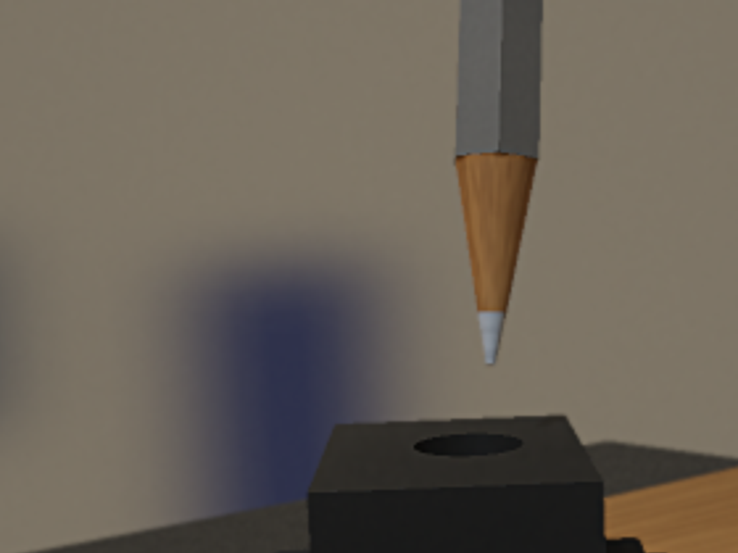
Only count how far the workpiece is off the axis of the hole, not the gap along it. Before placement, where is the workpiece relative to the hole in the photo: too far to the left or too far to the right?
It's too far to the right.
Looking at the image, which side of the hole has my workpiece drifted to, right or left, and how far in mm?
Right, 2.4 mm
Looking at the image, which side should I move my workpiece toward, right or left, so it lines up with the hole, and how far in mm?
Left, 2.4 mm
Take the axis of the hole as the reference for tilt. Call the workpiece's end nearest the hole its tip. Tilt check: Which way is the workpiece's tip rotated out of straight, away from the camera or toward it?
The tip is rotated 11° toward the camera.
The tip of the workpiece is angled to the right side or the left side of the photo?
It is angled to the left side.
